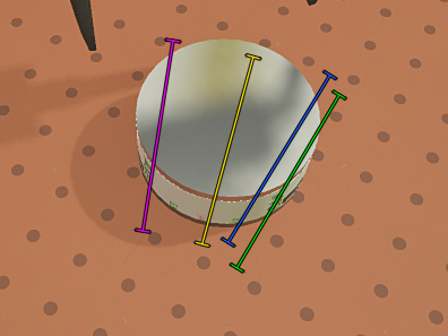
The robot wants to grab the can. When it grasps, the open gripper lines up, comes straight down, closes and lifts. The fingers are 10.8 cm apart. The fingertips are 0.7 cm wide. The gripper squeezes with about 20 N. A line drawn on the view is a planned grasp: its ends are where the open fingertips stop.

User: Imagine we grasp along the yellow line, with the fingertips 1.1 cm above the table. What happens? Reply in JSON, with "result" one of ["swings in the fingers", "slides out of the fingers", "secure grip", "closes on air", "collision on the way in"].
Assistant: {"result": "secure grip"}
